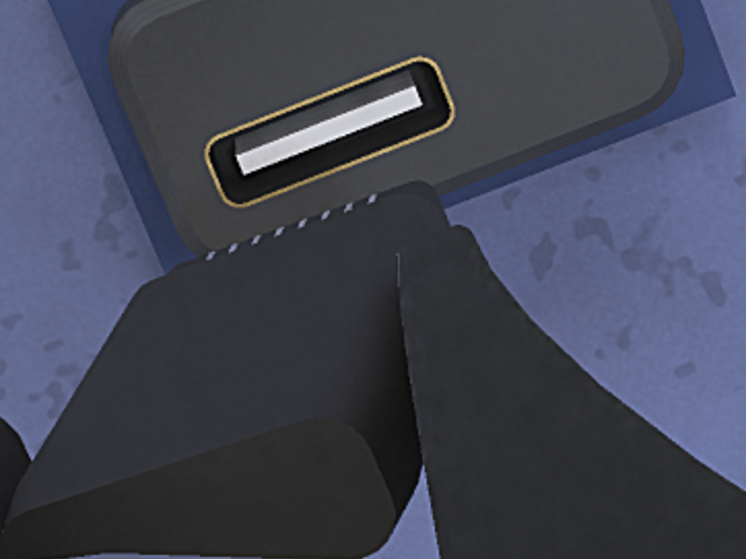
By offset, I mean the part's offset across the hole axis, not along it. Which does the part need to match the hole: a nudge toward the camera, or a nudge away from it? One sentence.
It needs a nudge away from the camera.
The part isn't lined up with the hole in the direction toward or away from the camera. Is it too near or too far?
Too near
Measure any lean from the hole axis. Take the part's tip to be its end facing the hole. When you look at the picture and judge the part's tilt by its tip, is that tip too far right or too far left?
The tip is too far right.
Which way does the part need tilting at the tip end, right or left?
Left
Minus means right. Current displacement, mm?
4 mm
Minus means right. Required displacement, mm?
-4 mm
